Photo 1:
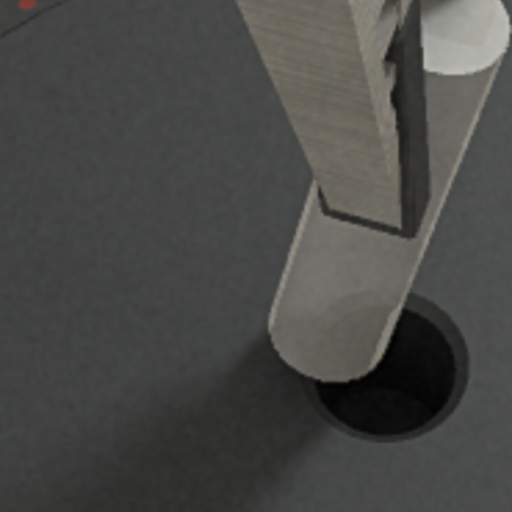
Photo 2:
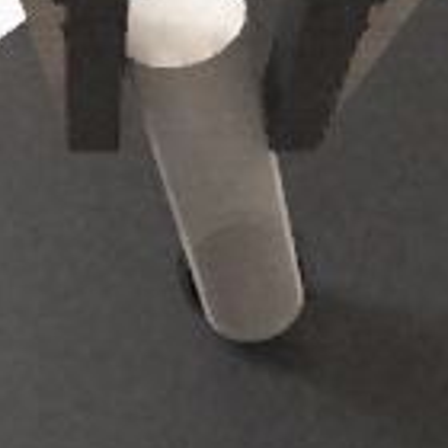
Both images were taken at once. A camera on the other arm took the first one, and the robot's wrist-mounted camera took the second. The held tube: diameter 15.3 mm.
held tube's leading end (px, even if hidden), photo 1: (326, 334)
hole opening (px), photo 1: (384, 364)
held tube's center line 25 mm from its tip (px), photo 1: (367, 221)
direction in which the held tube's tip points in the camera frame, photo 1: [-0.23, 0.53, 0.82]
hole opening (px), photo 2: (246, 269)
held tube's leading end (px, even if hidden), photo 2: (253, 301)
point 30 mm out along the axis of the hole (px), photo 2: (258, 175)
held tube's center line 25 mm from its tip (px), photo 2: (229, 207)
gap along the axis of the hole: 4.6 mm
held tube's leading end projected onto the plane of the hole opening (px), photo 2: (251, 313)
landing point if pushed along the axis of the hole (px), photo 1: (326, 349)
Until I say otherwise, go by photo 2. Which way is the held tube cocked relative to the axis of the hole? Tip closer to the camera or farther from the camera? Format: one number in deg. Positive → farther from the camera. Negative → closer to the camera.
-6.2
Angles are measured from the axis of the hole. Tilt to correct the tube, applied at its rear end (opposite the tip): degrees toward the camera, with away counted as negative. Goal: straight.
6.2°
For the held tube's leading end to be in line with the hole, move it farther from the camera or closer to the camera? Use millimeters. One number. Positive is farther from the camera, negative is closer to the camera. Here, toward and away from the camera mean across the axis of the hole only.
7.6
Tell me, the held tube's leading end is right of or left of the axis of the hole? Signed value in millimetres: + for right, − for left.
1.8
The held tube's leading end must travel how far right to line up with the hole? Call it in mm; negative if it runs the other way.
-1.8
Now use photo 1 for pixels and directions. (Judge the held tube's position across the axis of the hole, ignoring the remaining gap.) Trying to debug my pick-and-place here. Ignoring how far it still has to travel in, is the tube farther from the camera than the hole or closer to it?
Farther
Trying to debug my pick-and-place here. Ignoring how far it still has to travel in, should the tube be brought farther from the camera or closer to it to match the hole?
Closer
